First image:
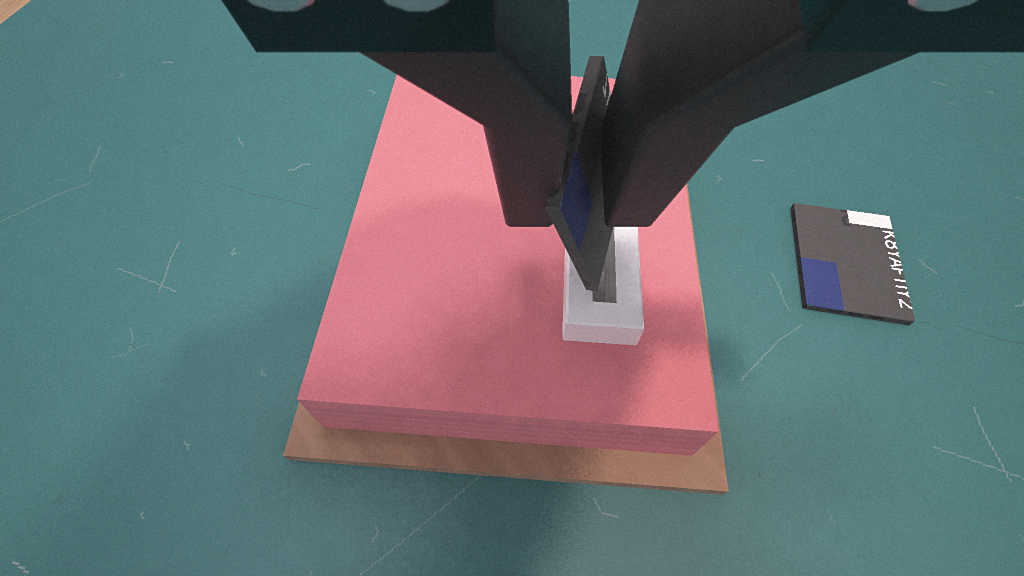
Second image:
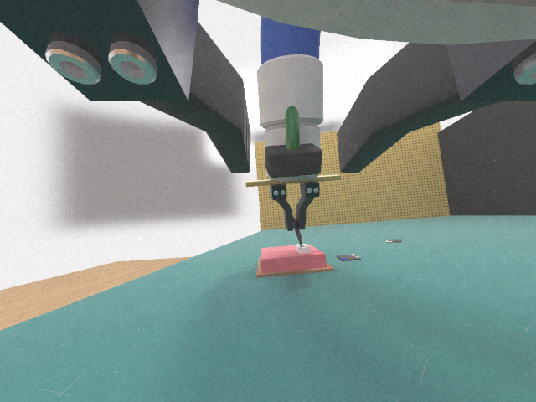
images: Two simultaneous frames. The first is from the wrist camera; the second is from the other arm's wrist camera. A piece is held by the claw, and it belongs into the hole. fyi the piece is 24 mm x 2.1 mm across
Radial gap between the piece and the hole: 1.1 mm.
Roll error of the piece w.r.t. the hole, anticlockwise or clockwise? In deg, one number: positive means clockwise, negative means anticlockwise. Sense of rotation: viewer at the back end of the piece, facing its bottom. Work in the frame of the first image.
+14
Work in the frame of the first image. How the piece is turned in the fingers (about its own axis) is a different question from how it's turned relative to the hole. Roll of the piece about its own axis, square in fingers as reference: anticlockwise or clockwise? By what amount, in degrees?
Clockwise, 17 degrees
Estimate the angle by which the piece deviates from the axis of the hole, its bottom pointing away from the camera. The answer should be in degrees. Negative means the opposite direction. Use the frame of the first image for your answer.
+17
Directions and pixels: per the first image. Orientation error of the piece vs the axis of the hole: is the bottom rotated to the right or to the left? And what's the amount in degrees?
Right, 13 degrees
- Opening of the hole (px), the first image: [603, 244]
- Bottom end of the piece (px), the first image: [606, 231]
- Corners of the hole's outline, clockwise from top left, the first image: [592, 193], [613, 195], [616, 303], [592, 301]
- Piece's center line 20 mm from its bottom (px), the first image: [589, 175]
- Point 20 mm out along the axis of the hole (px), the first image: [622, 169]
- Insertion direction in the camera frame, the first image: [-0.01, 0.53, 0.85]
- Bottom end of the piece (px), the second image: [301, 242]
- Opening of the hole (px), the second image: [302, 245]
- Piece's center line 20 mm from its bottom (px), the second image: [296, 228]
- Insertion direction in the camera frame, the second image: [0.08, 0.99, -0.08]
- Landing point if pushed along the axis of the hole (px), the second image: [302, 245]
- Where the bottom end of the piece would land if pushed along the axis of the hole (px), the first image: [603, 244]
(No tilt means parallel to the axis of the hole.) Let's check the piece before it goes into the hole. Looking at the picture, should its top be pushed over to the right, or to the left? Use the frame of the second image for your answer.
Right
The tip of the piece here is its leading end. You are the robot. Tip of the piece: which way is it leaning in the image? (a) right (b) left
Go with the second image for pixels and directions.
a
